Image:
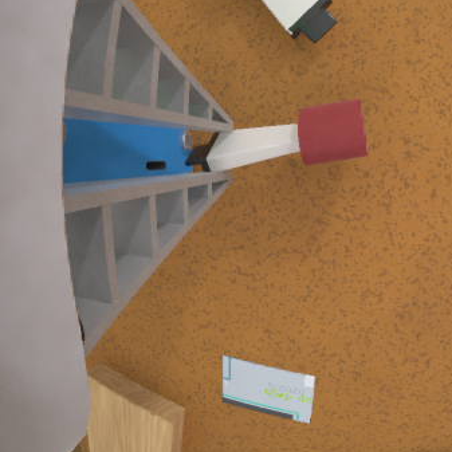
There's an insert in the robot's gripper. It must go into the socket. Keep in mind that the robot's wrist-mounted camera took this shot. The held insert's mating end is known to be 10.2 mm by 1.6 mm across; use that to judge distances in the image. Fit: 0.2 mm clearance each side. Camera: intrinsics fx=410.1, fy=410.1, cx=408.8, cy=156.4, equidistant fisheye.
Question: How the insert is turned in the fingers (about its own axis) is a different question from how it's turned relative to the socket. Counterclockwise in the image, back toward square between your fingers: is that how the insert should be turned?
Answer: No
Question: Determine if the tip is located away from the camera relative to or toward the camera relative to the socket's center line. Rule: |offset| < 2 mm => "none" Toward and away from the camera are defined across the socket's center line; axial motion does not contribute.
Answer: Away
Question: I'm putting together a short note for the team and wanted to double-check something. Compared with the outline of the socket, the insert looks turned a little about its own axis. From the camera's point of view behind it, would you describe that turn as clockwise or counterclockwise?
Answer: Counterclockwise
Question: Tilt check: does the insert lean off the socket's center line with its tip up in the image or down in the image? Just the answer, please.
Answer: Down
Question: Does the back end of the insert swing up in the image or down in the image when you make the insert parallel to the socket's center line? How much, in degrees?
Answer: 4.8° down
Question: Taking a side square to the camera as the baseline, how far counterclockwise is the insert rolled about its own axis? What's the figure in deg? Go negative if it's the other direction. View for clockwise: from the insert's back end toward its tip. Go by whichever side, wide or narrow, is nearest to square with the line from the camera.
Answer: 26.1
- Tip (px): (190, 156)
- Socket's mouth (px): (156, 165)
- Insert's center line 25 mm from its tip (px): (269, 142)
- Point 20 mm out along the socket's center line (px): (218, 160)
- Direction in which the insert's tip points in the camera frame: [-0.99, 0.16, -0.07]
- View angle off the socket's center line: 57.5°
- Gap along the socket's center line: 8 mm
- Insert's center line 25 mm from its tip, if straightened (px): (270, 149)
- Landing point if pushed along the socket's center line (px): (168, 158)
